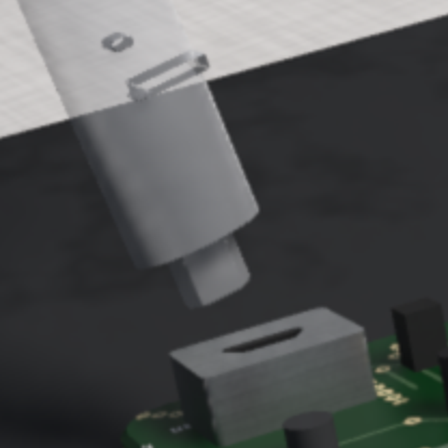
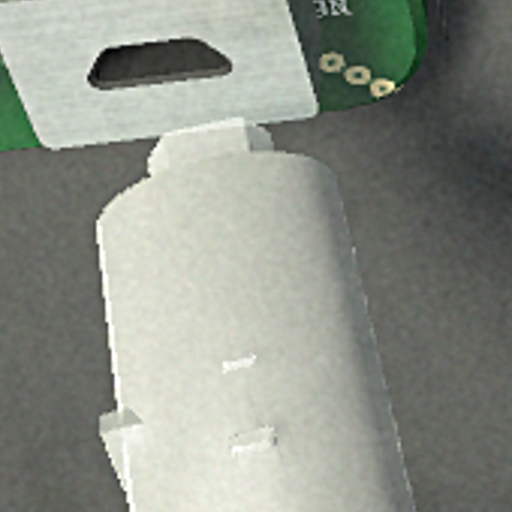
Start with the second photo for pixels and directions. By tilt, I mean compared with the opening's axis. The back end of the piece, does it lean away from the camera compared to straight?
No

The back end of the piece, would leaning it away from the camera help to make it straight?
Yes

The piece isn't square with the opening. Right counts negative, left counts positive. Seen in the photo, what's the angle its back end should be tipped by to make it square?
11°

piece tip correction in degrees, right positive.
11

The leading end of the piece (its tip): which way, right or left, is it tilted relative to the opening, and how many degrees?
Left, 11°

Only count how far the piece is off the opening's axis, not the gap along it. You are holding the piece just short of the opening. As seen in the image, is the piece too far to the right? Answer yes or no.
Yes
